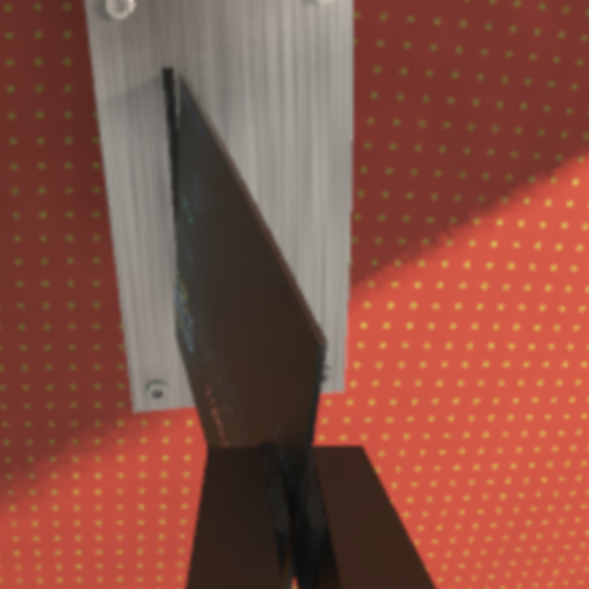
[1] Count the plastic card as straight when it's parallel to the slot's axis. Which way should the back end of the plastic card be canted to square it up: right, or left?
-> It should be canted left.
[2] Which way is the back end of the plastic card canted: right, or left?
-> It's canted right.
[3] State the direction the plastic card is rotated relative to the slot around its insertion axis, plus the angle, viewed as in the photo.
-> clockwise, 5°
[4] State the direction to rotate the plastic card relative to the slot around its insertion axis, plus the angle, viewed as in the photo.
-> counterclockwise, 5°
